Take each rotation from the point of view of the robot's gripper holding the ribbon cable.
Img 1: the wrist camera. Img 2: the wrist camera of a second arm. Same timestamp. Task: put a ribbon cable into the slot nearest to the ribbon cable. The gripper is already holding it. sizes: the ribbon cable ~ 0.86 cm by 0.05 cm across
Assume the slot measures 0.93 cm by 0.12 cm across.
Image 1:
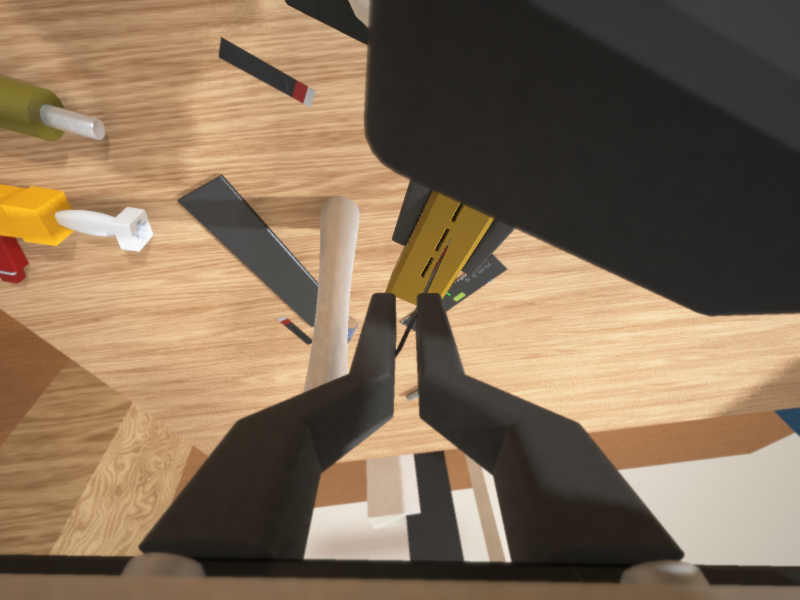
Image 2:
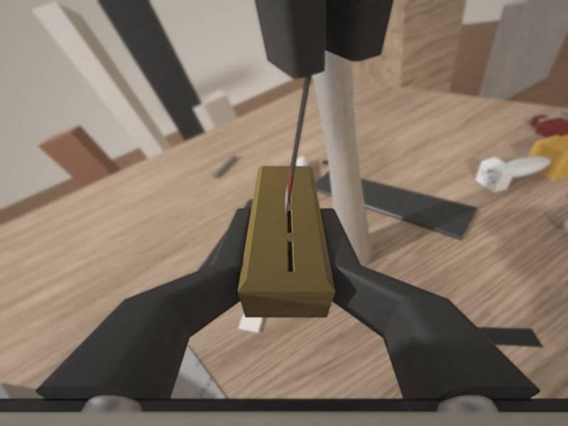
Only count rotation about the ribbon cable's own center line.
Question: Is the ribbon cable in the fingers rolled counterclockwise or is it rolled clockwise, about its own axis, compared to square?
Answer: Clockwise

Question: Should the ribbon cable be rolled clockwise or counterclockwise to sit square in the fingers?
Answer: Counterclockwise
